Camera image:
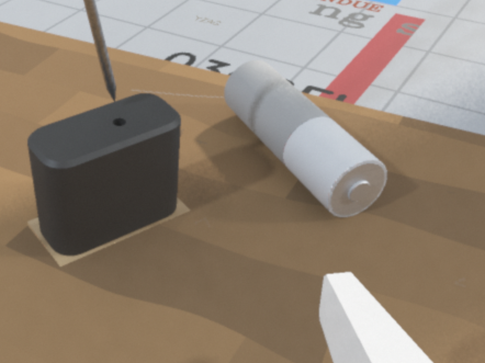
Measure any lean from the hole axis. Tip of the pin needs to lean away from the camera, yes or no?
Yes
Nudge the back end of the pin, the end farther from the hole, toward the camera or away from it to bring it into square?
Toward the camera
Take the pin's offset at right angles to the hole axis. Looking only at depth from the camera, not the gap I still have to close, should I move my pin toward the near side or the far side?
Toward the near side.
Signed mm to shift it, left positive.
-1.2 mm
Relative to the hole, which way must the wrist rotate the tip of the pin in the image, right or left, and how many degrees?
Left, 11 degrees
